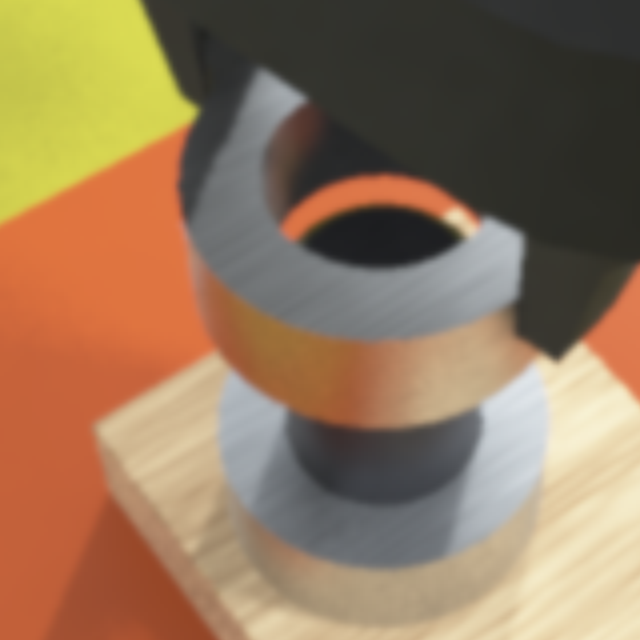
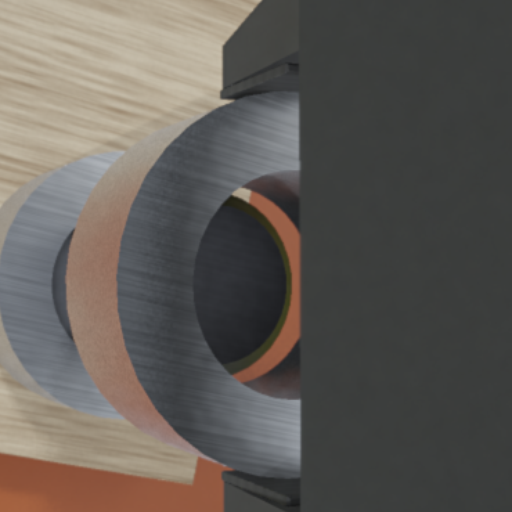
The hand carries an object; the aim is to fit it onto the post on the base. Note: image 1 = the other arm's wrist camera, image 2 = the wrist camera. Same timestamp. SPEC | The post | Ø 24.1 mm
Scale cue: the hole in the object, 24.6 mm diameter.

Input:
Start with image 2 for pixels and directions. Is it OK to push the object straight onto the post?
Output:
Yes. It's lined up and straight, so push it straight on.

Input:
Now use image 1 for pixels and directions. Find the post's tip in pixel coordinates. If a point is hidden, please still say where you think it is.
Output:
[382, 278]

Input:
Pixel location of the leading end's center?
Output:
[381, 265]

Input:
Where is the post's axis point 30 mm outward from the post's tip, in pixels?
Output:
[379, 105]

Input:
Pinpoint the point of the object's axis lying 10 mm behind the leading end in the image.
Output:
[380, 211]

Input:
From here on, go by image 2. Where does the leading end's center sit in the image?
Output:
[225, 285]

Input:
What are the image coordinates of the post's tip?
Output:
[216, 284]

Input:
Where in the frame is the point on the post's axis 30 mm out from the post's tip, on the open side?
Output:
[354, 284]

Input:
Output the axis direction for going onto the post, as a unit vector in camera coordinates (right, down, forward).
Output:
[-0.35, 0.00, 0.94]

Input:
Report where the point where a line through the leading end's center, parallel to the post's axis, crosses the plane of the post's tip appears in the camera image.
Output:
[216, 285]

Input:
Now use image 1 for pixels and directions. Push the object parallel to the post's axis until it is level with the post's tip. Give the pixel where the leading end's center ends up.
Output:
[381, 278]
